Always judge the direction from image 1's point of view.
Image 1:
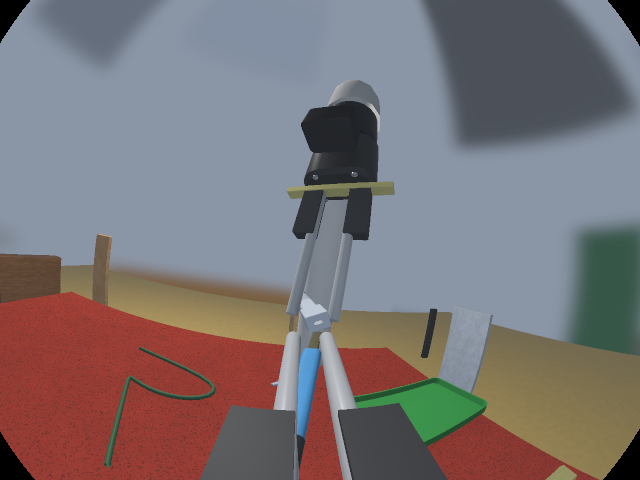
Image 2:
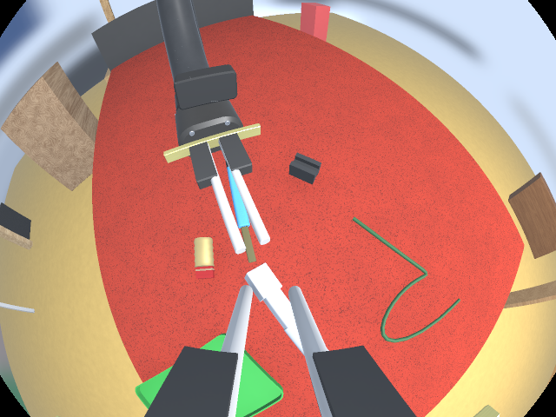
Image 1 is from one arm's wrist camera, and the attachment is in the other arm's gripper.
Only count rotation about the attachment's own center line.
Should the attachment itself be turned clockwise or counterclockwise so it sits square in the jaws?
Clockwise
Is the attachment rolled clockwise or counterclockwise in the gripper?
Counterclockwise
